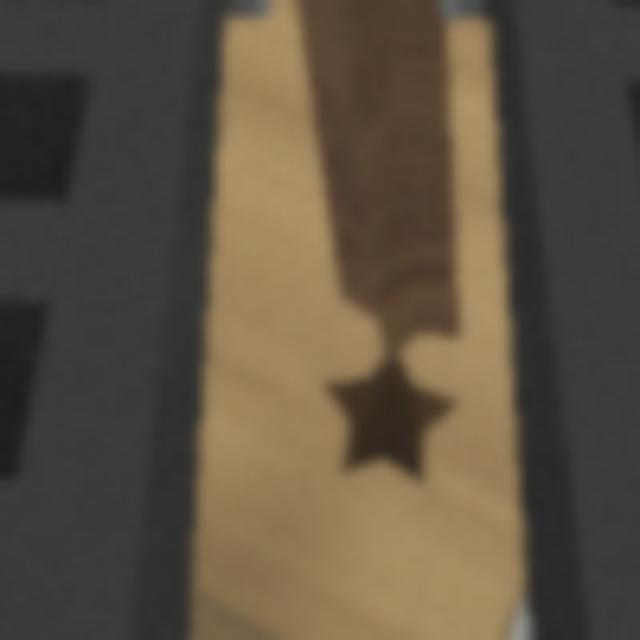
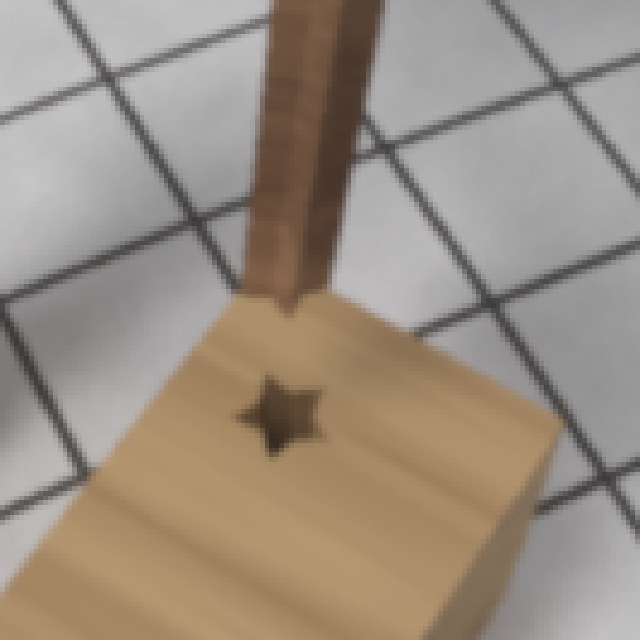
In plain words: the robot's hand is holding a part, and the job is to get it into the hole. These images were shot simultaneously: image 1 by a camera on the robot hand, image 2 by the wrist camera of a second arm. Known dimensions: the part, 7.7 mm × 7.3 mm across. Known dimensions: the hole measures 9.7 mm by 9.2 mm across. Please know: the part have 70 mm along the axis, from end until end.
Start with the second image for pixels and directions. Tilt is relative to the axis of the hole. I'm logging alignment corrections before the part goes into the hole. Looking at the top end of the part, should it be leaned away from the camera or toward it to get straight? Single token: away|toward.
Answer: away

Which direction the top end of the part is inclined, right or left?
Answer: It is inclined to the right.

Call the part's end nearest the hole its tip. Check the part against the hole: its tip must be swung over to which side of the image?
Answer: Right

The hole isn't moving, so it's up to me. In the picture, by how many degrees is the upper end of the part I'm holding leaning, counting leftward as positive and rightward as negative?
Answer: -3°

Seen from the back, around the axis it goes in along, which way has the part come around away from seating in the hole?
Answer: Counterclockwise

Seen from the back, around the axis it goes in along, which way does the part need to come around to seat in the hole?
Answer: Clockwise

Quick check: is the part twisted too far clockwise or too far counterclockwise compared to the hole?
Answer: counterclockwise
